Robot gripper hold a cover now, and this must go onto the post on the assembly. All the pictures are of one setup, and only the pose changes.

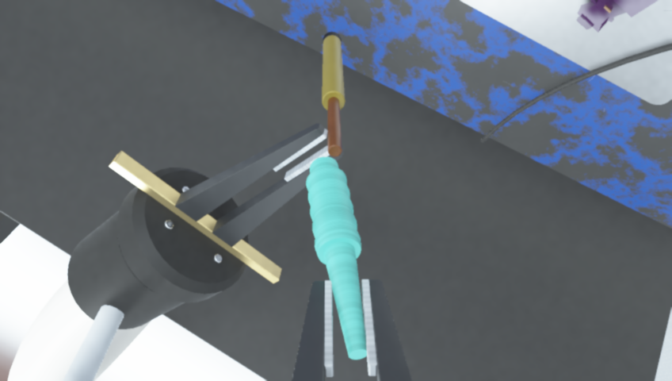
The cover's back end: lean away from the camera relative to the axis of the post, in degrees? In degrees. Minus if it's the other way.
6
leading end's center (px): (323,167)
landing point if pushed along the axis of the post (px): (323,157)

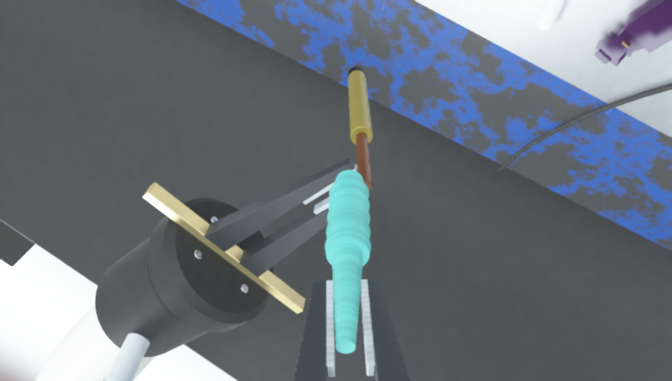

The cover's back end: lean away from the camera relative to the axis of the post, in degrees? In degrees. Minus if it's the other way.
1
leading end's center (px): (349,181)
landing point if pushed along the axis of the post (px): (349,178)

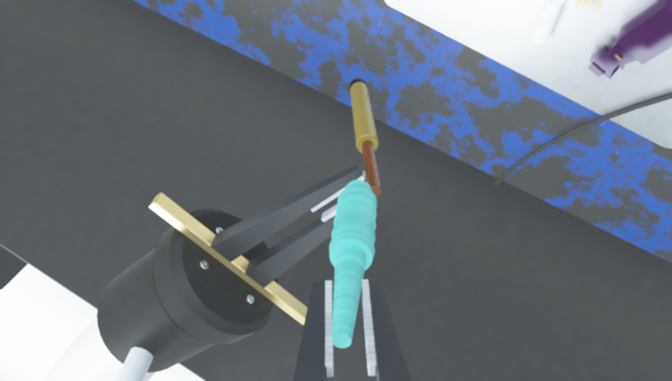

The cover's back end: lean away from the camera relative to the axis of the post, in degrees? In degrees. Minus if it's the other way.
-2
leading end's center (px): (358,191)
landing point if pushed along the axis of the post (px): (358,189)
